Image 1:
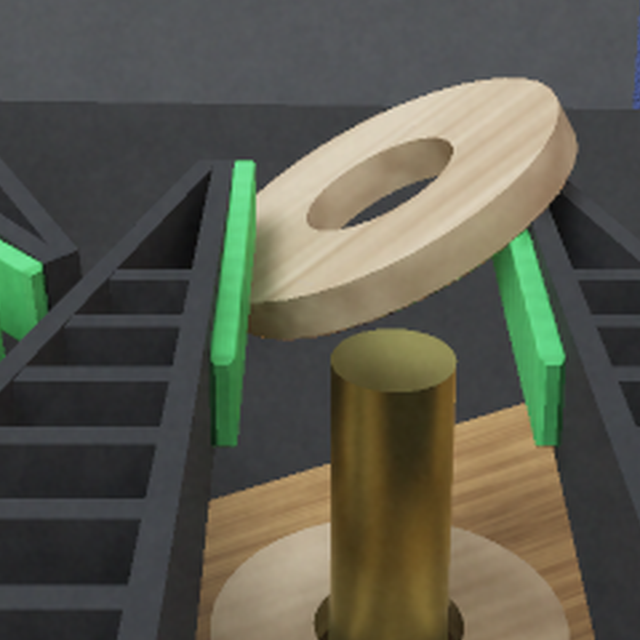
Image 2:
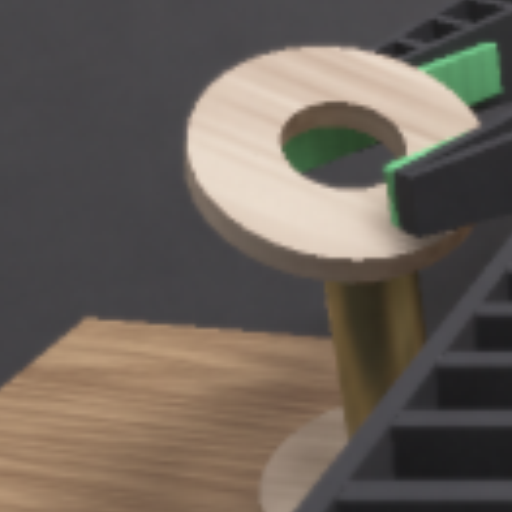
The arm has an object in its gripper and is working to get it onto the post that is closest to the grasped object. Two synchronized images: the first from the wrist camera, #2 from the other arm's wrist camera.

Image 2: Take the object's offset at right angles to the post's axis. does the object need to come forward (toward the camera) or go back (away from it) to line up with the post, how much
back, 0.8 mm
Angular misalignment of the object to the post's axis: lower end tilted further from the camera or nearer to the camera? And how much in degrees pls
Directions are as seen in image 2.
Further, 24°
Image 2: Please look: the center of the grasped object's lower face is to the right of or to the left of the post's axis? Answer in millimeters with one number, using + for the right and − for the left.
-2.0
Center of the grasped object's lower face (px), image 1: (399, 221)
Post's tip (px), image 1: (393, 359)
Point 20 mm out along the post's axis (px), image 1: (397, 153)
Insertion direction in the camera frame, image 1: [0.00, 0.94, 0.34]
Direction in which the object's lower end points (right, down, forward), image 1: [0.46, 0.84, 0.28]
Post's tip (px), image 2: (369, 261)
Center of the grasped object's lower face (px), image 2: (339, 169)
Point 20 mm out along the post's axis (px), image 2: (348, 105)
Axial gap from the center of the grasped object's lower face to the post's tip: 12.7 mm
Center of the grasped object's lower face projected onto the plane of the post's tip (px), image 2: (353, 267)
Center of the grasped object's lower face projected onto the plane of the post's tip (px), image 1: (397, 347)
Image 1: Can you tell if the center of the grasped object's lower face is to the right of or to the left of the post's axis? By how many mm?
Right, 0.3 mm
